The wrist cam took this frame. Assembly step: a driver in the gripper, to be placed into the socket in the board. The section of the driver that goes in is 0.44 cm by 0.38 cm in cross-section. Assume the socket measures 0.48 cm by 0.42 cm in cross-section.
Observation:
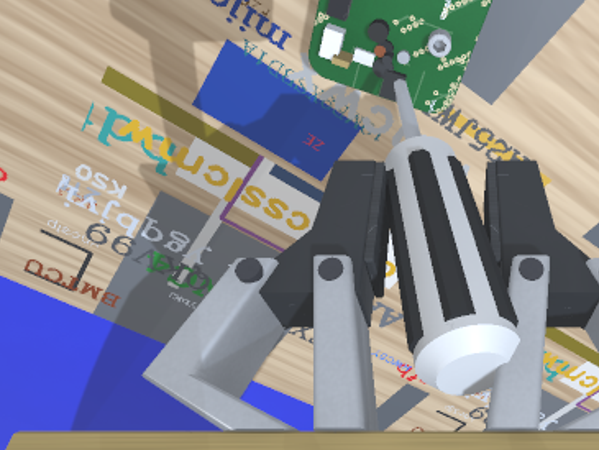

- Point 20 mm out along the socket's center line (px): (437, 66)
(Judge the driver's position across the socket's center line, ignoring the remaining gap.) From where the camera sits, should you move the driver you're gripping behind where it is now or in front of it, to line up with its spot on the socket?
In front
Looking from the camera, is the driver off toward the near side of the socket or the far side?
Far side
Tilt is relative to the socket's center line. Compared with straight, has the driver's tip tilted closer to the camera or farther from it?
Closer to the camera.
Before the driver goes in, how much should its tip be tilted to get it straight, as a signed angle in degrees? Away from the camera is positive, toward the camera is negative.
+2.7°
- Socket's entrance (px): (439, 46)
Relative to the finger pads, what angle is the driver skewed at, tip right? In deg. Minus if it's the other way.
-11.6
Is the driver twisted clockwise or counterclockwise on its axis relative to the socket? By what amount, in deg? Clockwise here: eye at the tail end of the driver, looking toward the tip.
Can't tell exactly from this view: probably between 11.0 degrees counterclockwise and 41.0 degrees counterclockwise. A closer look or another angle would help.
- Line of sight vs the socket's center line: 18.1 degrees
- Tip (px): (399, 84)
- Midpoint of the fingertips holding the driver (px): (436, 183)
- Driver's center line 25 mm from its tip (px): (410, 126)
